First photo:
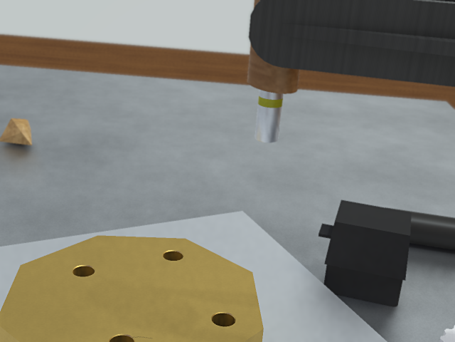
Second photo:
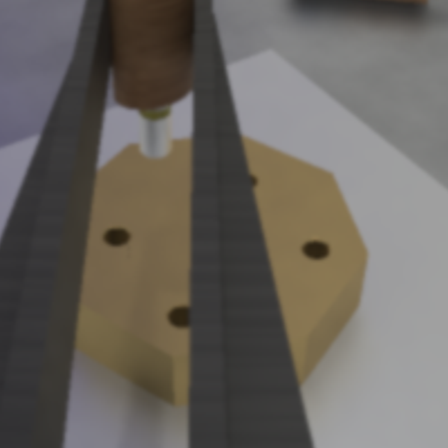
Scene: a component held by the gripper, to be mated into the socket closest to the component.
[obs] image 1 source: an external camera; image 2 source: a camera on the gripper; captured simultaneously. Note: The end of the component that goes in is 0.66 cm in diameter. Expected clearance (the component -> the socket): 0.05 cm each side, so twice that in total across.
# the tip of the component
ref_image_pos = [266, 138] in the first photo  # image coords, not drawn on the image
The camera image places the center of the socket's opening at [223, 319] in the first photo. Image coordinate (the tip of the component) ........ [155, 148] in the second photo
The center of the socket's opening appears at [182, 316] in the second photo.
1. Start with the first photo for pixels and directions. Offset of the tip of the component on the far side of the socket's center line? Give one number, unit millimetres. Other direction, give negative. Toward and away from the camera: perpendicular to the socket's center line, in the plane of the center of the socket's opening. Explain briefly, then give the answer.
The first photo: tip at [266, 138], socket at [223, 319]
The second photo: tip at [155, 148], socket at [182, 316]
Let g be the gap along the axis, d the offset away from the first photo's camera, and s the offset to the right in the first photo
s ≈ 7.8 mm
In the first photo it looks 50.0 mm out along the axis: 0.82 g + 0.57 d - 0.01 s = 50.0
In the second photo it looks -5.1 mm across the axis (right is positive): 1.0 d + 0.03 s = -5.1
Solving: g = 64.8 mm, d = -5.3 mm
So: -5.3
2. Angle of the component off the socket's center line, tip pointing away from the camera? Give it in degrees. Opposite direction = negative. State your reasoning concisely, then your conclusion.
If it were straight, the component would be seen about 71° from end-on
It's seen about 71° from end-on
Its rear end leans 71 - 71 = 0°
So: 0
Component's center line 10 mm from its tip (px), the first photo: [270, 104]
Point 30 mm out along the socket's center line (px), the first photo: [230, 237]
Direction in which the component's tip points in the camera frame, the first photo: [-0.07, 0.92, 0.37]
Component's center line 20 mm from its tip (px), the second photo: [153, 69]
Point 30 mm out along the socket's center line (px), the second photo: [181, 236]
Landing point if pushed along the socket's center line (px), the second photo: [162, 340]
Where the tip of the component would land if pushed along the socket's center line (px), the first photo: [246, 331]
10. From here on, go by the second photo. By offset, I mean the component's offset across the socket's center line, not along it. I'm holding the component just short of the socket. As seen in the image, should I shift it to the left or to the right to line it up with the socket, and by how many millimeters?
To the right, 5.2 mm
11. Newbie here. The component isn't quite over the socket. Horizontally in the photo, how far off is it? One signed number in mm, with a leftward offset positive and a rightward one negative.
+5.2 mm
